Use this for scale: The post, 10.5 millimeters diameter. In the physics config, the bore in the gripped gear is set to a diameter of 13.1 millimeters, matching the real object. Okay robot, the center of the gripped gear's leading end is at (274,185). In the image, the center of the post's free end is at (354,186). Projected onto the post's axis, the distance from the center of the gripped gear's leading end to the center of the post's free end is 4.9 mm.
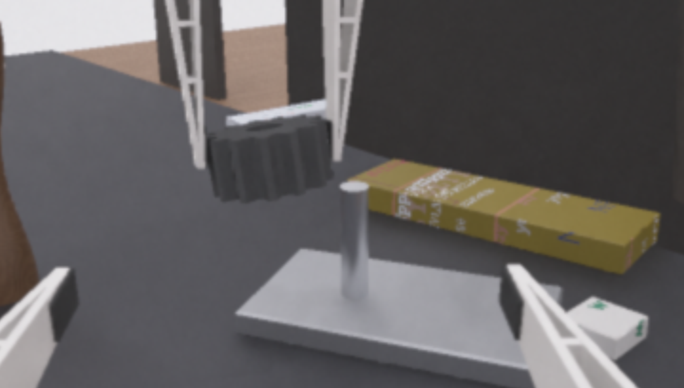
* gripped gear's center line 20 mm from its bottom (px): (264,130)
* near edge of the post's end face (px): (355,191)
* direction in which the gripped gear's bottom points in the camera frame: [0.15, 0.96, 0.22]
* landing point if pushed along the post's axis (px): (274,198)
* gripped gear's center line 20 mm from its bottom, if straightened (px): (271,131)
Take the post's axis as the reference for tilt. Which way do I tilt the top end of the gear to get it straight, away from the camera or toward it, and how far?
Toward the camera, 6 degrees
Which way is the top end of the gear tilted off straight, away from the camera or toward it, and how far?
Away from the camera, 6 degrees
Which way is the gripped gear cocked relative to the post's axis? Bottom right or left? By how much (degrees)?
right, 7°
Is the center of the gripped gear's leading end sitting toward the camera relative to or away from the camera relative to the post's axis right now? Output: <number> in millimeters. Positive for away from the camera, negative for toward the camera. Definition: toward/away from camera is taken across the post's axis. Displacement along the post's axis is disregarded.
-11.6
